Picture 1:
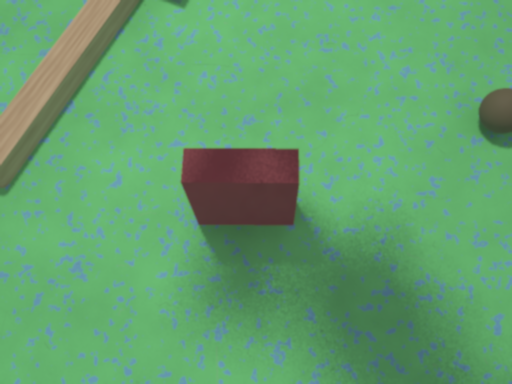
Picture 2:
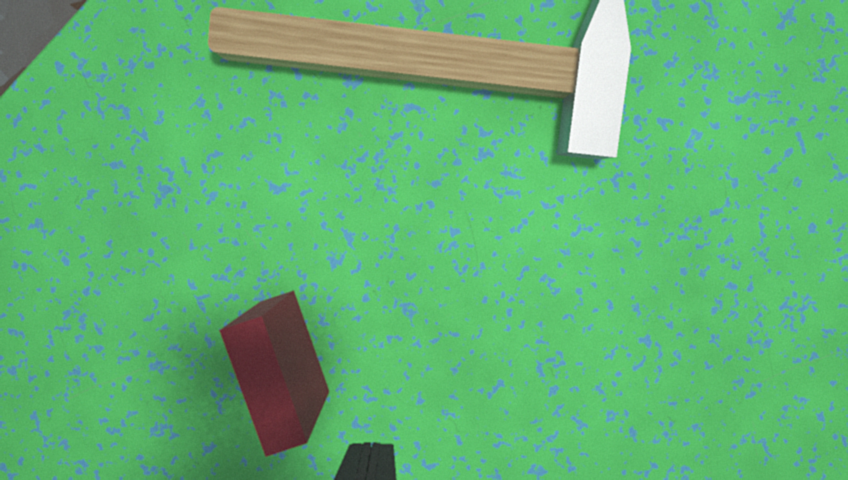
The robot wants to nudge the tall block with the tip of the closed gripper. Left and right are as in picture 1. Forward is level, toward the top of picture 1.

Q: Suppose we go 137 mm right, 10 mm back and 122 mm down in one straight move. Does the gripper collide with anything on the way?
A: No
